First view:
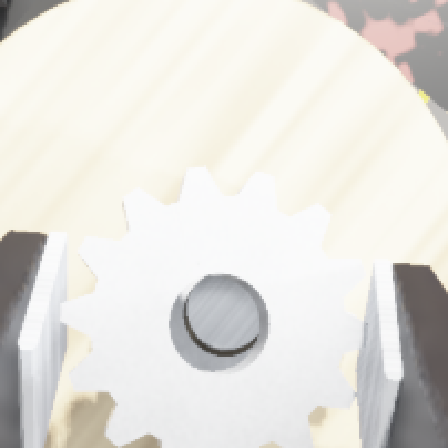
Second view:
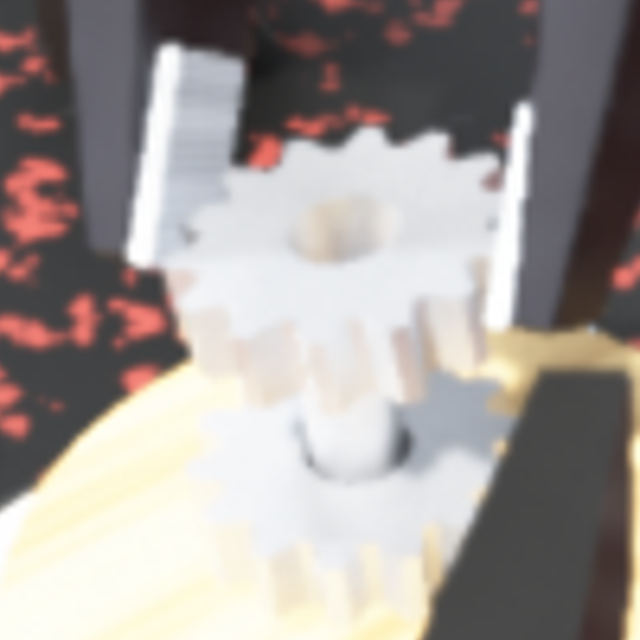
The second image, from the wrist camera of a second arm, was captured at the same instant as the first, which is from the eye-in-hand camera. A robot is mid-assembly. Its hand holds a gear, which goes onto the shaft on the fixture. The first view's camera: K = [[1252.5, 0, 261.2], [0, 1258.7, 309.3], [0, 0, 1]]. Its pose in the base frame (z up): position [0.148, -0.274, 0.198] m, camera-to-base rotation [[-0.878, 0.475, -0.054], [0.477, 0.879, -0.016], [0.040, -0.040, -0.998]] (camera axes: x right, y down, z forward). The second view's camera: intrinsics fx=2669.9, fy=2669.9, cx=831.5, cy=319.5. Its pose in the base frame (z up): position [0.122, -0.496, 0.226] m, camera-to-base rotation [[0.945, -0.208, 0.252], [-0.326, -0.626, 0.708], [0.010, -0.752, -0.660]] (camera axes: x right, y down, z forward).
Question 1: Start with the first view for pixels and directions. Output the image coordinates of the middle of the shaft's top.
(227, 309)
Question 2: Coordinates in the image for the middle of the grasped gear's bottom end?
(212, 323)
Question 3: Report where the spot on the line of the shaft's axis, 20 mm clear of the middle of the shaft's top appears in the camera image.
(229, 302)
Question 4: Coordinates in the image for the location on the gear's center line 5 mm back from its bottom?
(216, 324)
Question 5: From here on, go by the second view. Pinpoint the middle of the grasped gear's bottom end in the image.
(360, 303)
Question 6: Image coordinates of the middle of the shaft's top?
(341, 334)
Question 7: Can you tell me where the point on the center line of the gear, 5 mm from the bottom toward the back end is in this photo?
(351, 265)
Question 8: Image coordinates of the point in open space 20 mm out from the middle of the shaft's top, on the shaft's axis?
(319, 186)
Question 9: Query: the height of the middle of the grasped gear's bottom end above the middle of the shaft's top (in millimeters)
3
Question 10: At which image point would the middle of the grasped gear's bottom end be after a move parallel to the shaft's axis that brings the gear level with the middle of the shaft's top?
(363, 324)
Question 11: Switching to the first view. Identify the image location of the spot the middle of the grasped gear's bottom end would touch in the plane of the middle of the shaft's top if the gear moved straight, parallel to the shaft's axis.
(212, 324)
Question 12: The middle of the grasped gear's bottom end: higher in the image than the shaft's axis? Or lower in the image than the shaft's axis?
lower
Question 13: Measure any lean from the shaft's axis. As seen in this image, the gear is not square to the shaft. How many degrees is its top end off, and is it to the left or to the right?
5 degrees, to the right
